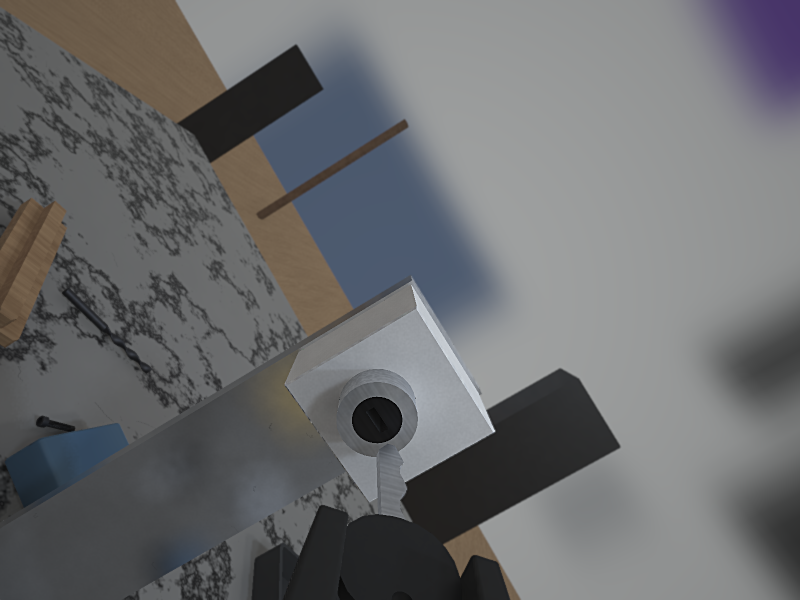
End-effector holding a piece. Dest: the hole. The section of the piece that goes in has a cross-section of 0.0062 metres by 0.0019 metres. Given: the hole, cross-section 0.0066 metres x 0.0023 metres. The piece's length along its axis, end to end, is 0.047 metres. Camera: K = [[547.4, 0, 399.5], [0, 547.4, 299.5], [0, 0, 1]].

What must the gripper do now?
Swing the piece's back end 9 deg closer to the camera, pivoting on its tip. Turn it 38 deg clockwise, as seen from its back end. Move the piece 3.0 mm left and 5.4 mm closer to the camera. Then push it straight in.
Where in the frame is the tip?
(389, 447)
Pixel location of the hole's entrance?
(377, 420)
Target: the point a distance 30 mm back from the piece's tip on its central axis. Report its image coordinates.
(396, 549)
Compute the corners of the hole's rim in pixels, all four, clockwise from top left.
(365, 411), (374, 407), (388, 428), (380, 433)
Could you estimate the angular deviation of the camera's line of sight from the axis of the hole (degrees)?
26 deg
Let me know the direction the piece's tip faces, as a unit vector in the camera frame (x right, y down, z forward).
[-0.06, -0.38, 0.92]
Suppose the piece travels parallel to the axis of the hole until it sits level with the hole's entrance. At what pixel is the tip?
(389, 440)
